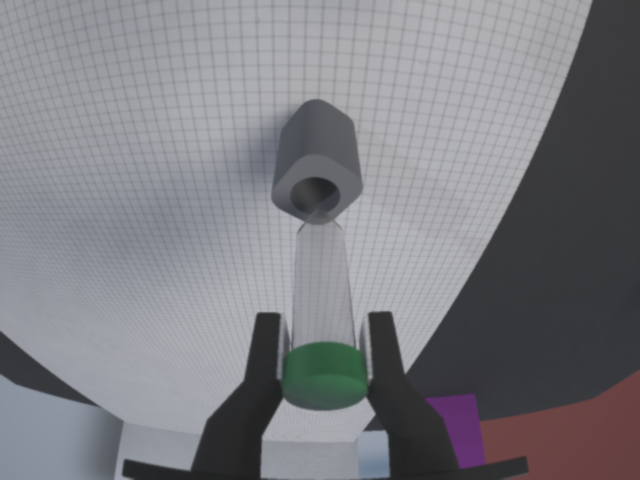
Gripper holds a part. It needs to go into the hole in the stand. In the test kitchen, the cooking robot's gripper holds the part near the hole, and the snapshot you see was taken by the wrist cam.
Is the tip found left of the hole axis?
no
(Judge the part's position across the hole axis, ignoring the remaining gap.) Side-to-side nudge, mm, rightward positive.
-2.2 mm
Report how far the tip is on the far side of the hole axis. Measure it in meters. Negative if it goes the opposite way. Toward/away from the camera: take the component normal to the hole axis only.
+0.0042
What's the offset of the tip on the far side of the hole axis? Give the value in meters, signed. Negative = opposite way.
+0.0042
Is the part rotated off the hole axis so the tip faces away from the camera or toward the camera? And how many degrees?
away, 9 deg
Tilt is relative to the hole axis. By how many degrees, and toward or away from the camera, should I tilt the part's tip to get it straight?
9 degrees, toward the camera.
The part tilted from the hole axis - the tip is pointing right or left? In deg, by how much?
left, 1 deg
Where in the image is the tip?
[319, 212]
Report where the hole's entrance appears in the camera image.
[315, 196]
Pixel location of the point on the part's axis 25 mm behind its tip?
[320, 246]
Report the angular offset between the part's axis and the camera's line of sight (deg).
36 deg
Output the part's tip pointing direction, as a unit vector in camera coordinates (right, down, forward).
[-0.02, -0.64, 0.77]
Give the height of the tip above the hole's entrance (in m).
0.0068 m
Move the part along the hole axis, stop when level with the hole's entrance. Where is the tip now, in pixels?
[319, 202]
